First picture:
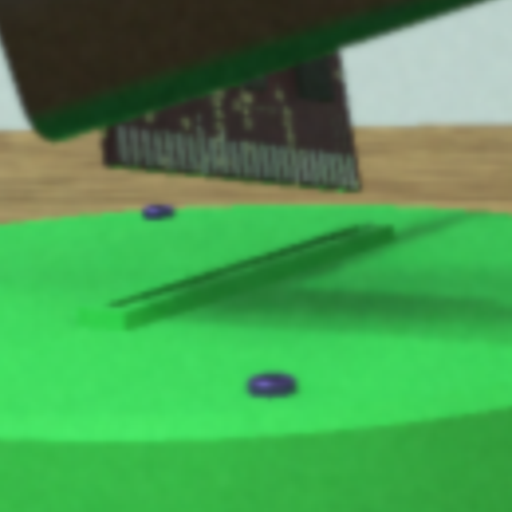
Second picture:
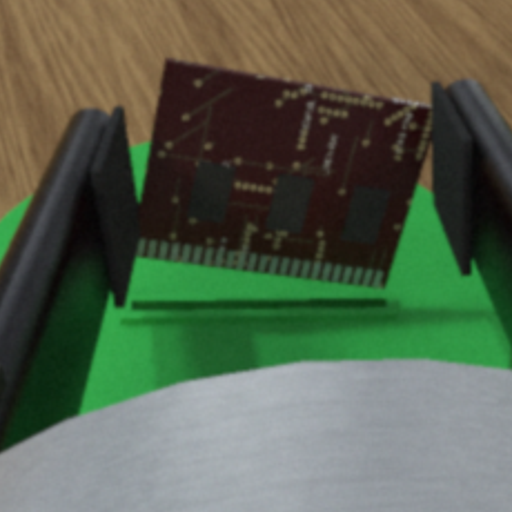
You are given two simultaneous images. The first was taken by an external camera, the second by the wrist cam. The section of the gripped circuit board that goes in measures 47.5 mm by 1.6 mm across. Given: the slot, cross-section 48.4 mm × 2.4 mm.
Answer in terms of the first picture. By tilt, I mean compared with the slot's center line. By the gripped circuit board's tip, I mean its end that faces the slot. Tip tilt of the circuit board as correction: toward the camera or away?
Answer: As correction, the tip should be tilted 17° away from the camera.

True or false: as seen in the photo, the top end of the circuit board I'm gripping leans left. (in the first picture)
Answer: True

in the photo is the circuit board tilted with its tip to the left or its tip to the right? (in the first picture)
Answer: right
